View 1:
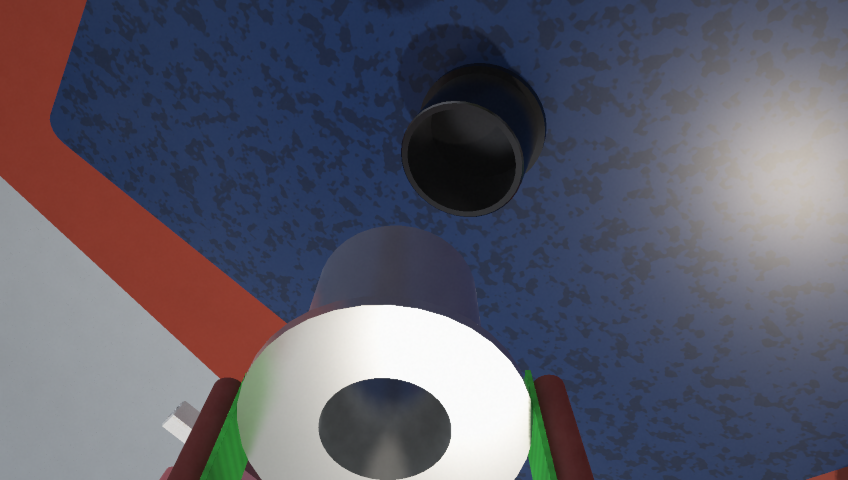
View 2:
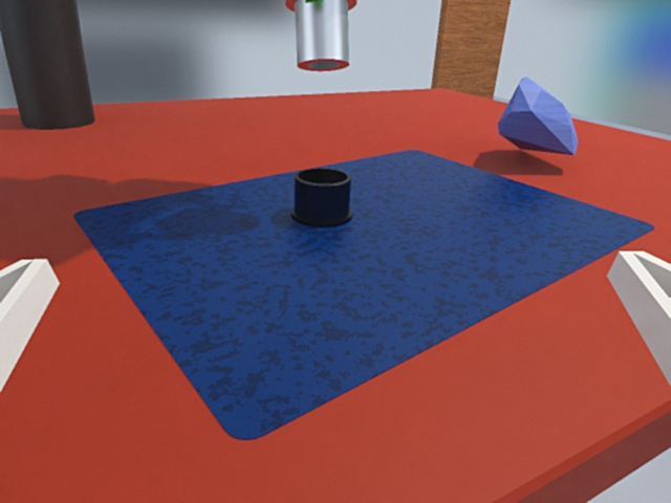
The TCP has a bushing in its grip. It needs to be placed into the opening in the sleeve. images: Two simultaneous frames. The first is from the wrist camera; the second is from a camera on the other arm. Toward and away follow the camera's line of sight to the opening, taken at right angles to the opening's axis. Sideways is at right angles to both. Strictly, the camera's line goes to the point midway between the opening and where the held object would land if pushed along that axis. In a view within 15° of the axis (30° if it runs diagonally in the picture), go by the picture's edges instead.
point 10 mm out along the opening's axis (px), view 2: (323, 158)
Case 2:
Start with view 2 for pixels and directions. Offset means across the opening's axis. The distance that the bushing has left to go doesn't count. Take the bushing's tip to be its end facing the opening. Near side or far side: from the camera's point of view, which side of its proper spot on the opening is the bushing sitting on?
Far side
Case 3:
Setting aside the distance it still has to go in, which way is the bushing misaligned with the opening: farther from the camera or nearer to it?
Farther
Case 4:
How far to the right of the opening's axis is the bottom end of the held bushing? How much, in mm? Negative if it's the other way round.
-1.4
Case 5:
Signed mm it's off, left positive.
1.4 mm
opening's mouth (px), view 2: (322, 175)
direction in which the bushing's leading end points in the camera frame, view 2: [0.03, 0.99, 0.14]
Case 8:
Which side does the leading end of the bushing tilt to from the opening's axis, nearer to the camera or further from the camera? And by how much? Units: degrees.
19° nearer
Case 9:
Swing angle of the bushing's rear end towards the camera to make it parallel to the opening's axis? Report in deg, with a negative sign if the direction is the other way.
19
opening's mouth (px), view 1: (460, 162)
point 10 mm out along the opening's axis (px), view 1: (449, 180)
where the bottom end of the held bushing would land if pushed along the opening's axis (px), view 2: (320, 173)
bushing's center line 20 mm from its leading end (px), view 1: (390, 368)
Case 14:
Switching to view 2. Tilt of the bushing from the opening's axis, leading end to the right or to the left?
right
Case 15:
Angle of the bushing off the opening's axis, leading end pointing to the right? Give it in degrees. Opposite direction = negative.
4
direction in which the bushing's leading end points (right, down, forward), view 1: [0.01, -0.43, 0.90]
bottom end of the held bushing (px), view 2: (323, 65)
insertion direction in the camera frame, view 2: [-0.04, 0.89, 0.45]
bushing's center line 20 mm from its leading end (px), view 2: (321, 25)
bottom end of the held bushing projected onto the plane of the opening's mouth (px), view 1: (477, 155)
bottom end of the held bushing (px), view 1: (397, 297)
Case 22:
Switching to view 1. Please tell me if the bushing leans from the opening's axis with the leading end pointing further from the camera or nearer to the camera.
further
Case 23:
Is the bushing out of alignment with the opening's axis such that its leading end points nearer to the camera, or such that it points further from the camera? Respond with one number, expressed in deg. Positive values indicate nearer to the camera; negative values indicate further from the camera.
-15
